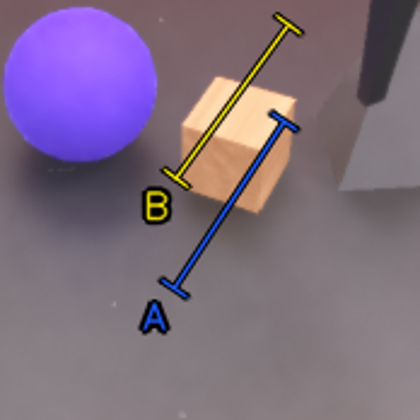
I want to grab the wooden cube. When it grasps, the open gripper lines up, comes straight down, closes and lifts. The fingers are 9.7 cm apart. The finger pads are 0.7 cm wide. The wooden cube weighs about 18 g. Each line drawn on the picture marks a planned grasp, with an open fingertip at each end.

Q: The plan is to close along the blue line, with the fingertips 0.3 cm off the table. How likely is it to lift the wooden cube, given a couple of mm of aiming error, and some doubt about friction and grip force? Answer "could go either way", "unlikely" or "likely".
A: likely
